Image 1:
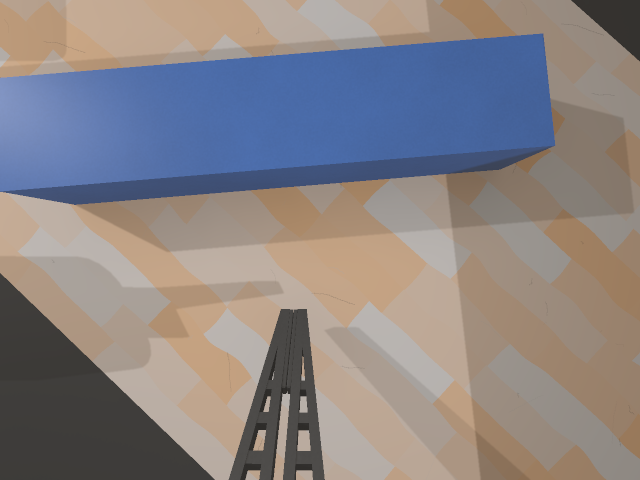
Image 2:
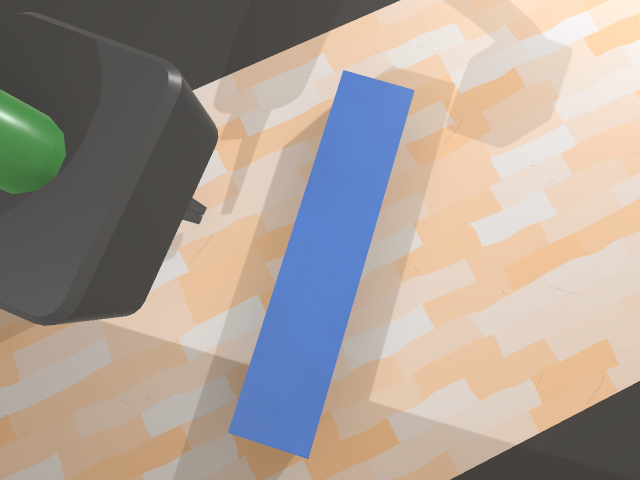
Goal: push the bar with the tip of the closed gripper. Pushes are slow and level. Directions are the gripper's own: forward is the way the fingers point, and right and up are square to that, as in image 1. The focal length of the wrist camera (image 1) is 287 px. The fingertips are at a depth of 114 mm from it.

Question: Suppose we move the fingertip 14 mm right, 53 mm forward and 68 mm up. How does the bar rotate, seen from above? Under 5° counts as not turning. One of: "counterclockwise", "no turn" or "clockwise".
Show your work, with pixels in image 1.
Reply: The push goes from [294, 312] to [329, 97].
In image 1, it goes mostly up.
The center of mass is at [279, 129].
The push's line passes right of the center of mass.
Pushing up, right of the center of mass, turns it counterclockwise.
Answer: counterclockwise

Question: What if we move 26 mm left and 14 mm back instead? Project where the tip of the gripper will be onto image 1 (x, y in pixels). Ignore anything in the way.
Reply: [217, 343]

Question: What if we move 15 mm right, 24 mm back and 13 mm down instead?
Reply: [332, 390]

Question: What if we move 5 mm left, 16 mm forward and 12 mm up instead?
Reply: [283, 263]

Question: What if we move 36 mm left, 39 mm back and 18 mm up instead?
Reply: [133, 389]
